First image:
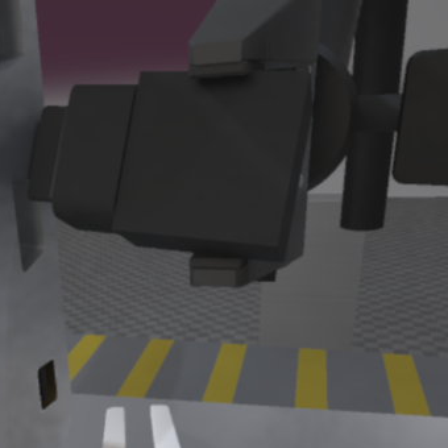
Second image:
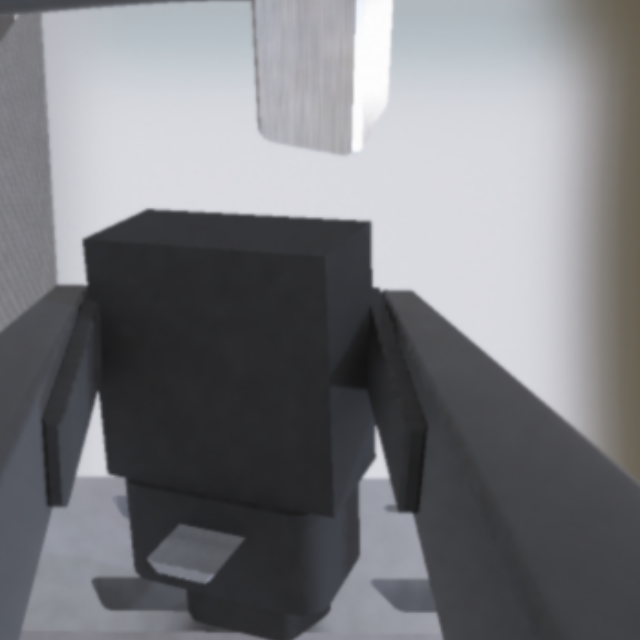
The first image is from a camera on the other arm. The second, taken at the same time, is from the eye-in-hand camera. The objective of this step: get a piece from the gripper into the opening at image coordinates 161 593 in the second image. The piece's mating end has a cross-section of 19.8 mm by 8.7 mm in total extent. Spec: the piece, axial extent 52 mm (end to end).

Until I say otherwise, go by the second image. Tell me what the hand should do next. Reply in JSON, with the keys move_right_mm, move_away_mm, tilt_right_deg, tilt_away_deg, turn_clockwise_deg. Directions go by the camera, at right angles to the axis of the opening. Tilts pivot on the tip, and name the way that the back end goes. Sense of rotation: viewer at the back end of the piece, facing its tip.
{"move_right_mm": -11.9, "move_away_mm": 6.5, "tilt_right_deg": 4, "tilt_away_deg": 6, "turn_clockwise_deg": -26}
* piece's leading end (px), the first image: [43, 158]
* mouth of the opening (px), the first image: [29, 221]
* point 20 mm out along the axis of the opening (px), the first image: [111, 225]
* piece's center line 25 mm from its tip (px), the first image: [154, 165]
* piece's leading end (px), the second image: [250, 613]
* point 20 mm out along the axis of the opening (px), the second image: [161, 456]
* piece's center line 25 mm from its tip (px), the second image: [239, 441]
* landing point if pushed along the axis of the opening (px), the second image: [250, 618]
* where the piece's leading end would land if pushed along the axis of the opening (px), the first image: [40, 158]
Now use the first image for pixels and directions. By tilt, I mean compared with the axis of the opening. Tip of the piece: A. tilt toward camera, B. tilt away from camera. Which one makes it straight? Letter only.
B
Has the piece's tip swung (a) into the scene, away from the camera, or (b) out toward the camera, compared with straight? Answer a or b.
b
